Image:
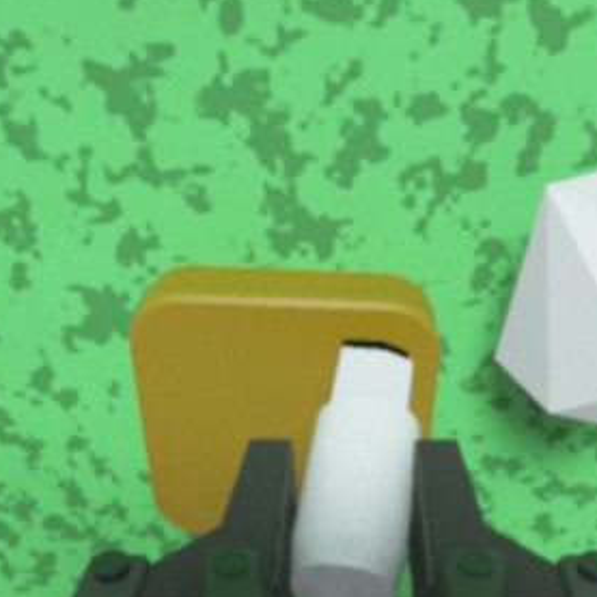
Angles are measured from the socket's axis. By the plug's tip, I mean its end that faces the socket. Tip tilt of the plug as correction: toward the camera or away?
As correction, the tip should be tilted 16° away from the camera.
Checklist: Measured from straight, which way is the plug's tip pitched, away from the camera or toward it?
The tip is pitched 16° toward the camera.
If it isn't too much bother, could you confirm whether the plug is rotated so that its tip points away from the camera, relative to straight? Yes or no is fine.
No
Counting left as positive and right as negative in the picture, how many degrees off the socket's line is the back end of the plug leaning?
9°
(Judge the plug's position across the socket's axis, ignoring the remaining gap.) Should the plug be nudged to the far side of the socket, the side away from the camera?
Yes
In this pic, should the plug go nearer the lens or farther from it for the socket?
Farther
